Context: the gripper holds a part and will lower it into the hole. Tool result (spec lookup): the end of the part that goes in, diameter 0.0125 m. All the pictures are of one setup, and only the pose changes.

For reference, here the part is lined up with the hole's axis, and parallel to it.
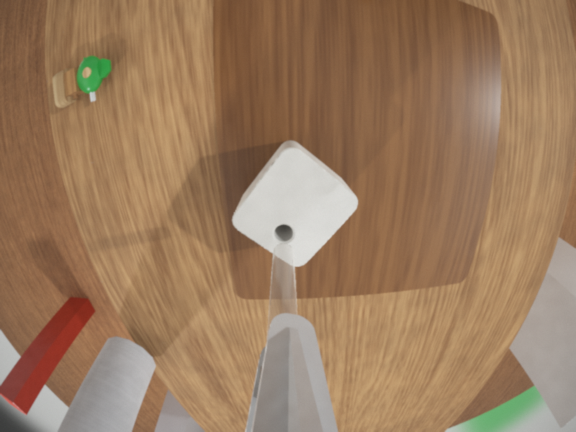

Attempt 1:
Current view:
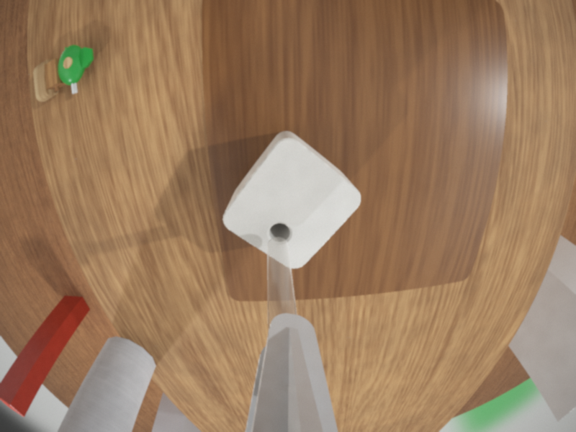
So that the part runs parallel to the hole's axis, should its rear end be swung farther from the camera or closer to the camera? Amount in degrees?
2 degrees closer
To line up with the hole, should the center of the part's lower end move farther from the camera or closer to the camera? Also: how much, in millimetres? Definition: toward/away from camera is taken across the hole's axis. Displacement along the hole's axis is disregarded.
2.6 mm closer
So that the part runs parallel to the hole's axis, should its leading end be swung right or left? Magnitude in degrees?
2 degrees right
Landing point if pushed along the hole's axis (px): [277, 237]

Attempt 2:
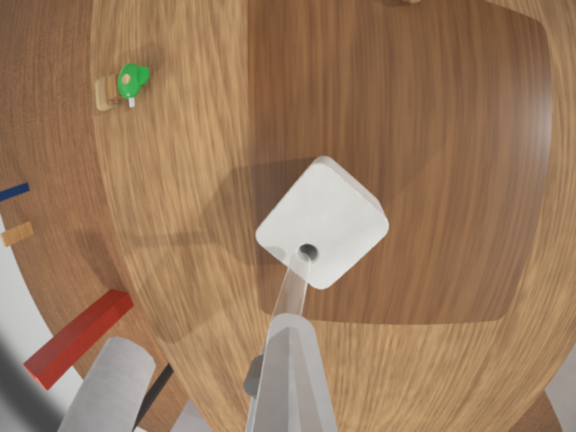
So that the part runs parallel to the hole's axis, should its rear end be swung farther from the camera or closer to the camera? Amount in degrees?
2 degrees farther
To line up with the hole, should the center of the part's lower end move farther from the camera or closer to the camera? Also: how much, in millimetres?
0.1 mm farther
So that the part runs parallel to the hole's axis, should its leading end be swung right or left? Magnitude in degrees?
2 degrees right
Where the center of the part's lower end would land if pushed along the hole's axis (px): [303, 252]

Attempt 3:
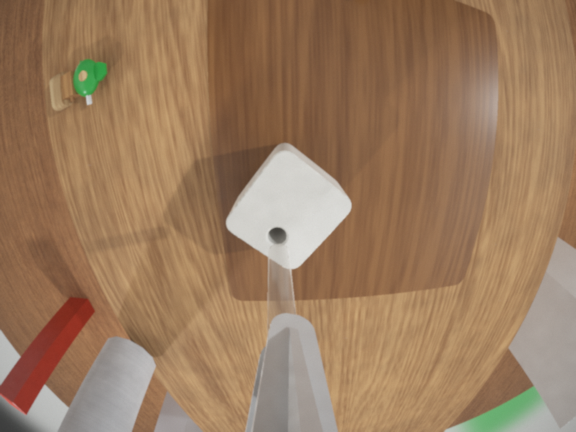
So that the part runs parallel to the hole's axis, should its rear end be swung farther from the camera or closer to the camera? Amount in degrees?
0 degrees
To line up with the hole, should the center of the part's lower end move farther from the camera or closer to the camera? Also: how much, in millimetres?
2.0 mm farther
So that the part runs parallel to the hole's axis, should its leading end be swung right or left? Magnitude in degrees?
3 degrees right
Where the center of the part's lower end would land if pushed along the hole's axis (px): [279, 234]

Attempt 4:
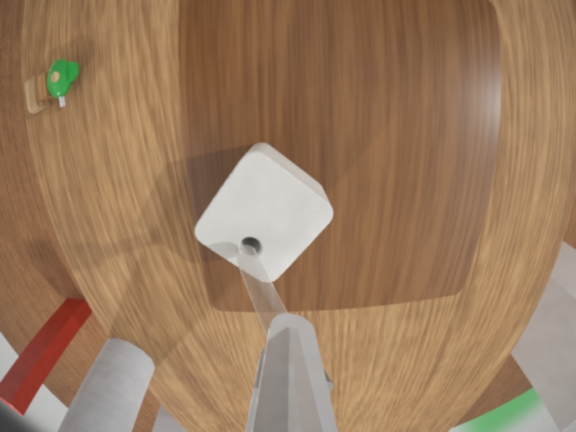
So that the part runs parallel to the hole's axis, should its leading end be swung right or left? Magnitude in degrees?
20 degrees right
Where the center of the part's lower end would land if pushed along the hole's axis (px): [246, 246]
